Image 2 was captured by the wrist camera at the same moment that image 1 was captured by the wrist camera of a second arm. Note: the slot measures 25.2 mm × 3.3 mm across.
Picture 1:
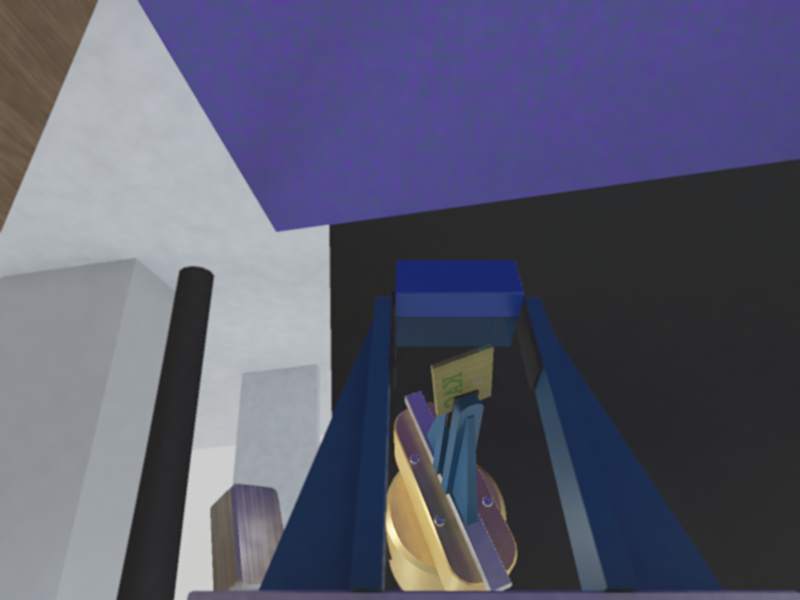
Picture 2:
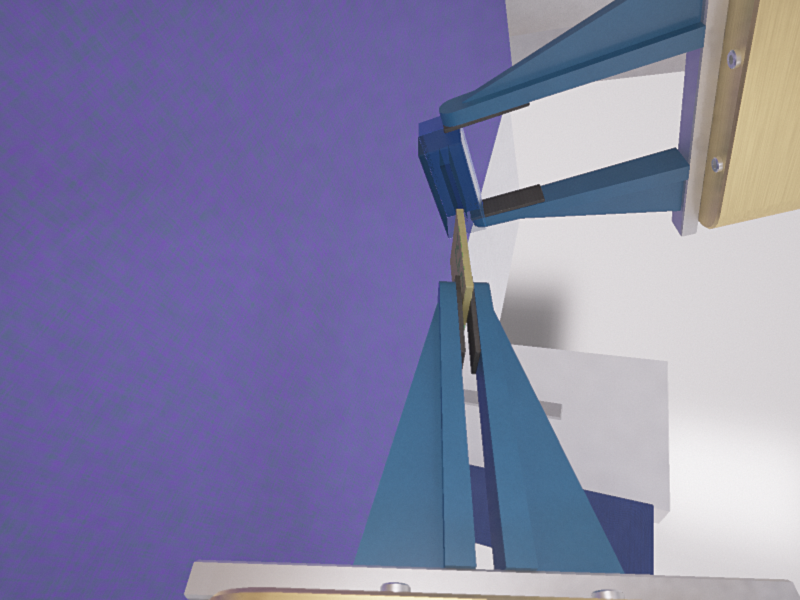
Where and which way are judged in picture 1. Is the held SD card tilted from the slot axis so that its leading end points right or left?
left
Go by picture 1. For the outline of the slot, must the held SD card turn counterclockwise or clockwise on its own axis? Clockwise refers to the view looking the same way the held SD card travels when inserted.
counterclockwise
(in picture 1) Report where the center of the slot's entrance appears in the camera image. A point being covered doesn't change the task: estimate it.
(451, 330)
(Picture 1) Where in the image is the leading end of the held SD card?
(462, 355)
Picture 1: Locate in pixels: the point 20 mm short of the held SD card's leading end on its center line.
(463, 387)
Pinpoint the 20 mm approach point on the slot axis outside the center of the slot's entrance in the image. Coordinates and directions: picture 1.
(447, 366)
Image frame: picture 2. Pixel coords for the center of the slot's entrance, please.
(454, 195)
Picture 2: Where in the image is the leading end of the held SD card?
(456, 236)
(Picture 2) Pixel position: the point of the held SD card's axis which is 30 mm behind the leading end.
(464, 307)
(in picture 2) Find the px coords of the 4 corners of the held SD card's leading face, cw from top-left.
(456, 208), (463, 208), (455, 260), (449, 260)
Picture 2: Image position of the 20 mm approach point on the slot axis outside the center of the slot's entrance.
(457, 230)
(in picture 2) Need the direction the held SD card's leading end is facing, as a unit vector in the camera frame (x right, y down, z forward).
[-0.01, -0.80, 0.61]
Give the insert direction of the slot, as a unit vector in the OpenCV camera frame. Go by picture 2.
[0.03, -0.73, 0.68]
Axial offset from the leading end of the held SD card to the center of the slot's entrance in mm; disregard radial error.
16 mm
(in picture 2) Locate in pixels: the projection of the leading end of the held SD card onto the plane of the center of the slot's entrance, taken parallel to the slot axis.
(453, 208)
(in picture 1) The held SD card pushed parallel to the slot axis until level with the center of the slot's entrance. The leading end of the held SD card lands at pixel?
(466, 326)
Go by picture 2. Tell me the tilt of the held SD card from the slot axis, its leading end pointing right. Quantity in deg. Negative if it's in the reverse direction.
-1.4
